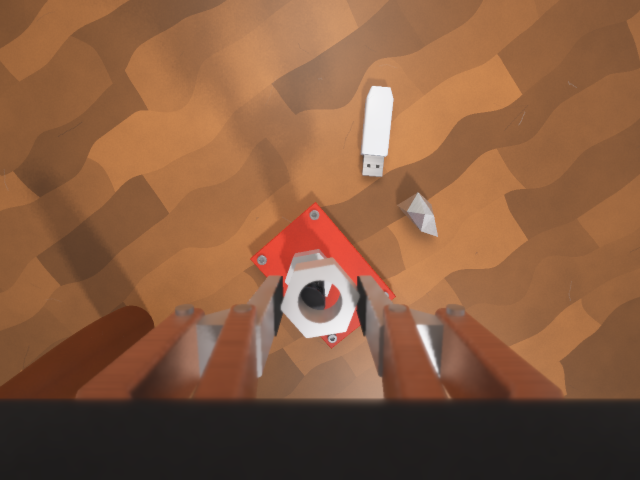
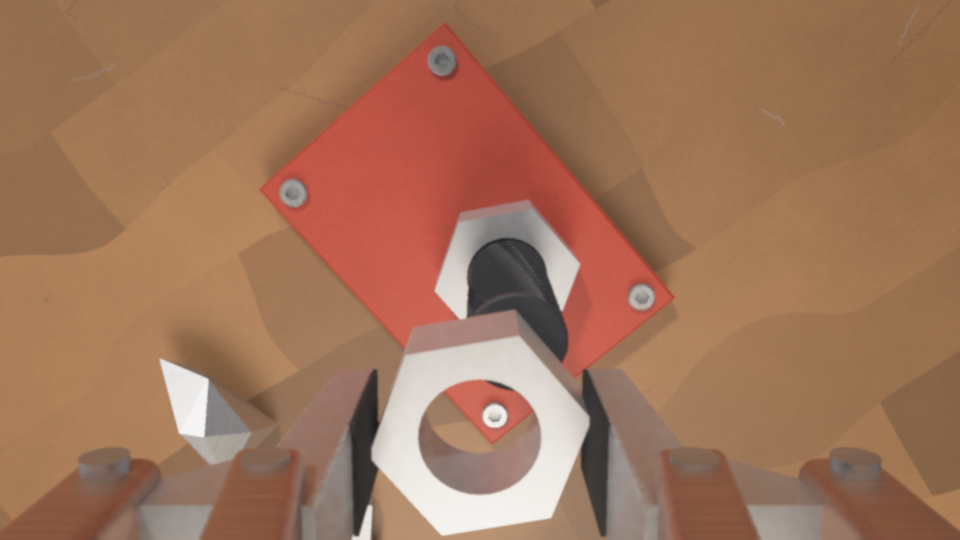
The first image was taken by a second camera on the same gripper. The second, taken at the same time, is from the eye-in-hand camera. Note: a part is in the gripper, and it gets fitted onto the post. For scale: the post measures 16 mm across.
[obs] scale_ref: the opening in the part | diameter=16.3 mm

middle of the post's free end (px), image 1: (307, 304)
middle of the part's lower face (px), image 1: (320, 290)
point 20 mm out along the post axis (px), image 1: (304, 323)
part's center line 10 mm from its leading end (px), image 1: (320, 298)
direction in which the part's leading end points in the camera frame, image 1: [0.00, -0.14, 0.99]
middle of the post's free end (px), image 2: (516, 343)
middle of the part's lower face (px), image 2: (479, 401)
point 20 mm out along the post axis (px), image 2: (523, 389)
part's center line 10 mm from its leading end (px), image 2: (479, 427)
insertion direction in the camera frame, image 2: [0.00, -0.21, 0.98]
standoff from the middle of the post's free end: 4.5 mm
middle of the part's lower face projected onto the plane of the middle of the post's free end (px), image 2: (479, 390)
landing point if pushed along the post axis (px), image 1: (320, 287)

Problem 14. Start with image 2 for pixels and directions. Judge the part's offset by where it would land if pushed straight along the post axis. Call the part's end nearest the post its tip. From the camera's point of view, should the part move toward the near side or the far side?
Toward the near side.

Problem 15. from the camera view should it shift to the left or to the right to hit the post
to the right
